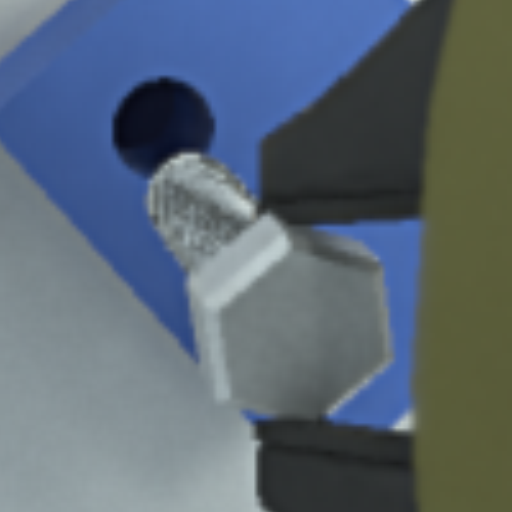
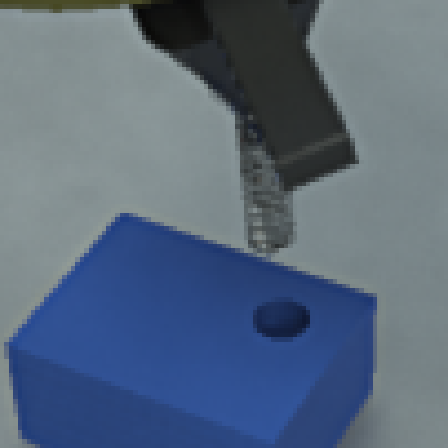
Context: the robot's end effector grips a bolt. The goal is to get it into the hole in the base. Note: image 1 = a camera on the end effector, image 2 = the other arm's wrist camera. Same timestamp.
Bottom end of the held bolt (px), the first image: (191, 197)
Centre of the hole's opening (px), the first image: (163, 129)
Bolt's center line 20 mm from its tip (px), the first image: (253, 274)
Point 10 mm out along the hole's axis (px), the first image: (184, 146)
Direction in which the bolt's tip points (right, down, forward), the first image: [-0.20, -0.31, 0.93]
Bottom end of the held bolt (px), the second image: (272, 240)
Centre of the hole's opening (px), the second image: (281, 319)
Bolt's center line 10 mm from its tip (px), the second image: (267, 188)
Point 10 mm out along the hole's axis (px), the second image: (280, 272)
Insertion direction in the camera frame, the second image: [0.00, 0.68, 0.73]
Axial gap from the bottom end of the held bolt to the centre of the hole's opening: 14 mm
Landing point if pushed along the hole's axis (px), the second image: (273, 304)
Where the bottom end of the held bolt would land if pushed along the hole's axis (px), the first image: (161, 169)
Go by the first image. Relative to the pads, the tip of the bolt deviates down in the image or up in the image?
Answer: Up
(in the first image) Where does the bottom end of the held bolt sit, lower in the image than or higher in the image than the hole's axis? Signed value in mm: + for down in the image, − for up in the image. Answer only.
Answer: +4
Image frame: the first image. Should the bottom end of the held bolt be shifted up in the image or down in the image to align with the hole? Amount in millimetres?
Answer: 4 mm up
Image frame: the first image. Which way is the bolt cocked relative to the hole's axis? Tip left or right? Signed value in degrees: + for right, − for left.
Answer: -2
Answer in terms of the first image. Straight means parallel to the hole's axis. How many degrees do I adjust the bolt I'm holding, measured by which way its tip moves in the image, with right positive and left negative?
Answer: 2°
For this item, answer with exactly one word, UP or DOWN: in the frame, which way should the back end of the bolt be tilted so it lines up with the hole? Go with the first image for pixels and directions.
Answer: UP
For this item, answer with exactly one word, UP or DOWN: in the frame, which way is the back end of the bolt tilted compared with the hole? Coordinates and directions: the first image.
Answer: DOWN
